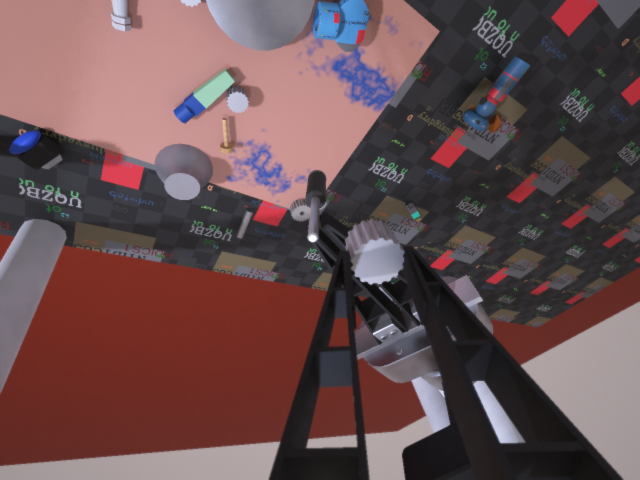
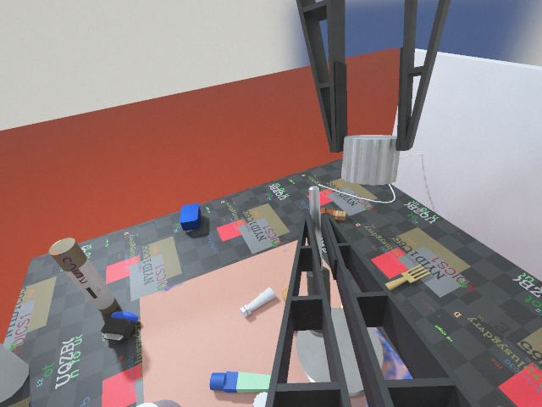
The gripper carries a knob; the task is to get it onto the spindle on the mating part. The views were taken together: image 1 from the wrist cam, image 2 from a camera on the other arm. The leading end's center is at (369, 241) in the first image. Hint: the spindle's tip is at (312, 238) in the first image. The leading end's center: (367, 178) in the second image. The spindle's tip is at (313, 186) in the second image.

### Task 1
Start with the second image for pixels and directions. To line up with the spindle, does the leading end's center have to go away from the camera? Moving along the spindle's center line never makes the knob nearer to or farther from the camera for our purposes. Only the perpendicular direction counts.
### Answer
yes

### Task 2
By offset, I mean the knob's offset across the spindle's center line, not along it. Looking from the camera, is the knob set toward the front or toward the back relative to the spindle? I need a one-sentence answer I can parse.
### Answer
It is set toward the front.

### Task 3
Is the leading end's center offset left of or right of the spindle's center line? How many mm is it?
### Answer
right, 25.2 mm

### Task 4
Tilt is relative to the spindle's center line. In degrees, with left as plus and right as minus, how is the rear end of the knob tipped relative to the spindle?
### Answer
-5°

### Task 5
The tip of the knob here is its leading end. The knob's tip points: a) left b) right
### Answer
a

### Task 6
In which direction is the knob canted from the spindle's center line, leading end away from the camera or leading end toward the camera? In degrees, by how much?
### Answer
away, 1°

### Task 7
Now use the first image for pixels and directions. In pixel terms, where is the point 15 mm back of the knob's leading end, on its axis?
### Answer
(376, 258)

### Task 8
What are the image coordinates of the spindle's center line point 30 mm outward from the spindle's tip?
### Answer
(310, 273)

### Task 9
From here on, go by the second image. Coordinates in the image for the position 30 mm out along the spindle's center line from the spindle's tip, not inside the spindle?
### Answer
(311, 126)

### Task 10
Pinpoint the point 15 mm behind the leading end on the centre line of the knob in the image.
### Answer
(371, 144)

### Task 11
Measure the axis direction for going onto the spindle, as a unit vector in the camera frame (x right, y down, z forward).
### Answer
[0.09, 0.95, 0.28]

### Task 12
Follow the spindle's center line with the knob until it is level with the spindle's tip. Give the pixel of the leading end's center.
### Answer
(367, 189)

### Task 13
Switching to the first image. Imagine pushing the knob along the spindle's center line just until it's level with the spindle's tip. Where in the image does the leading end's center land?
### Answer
(368, 236)
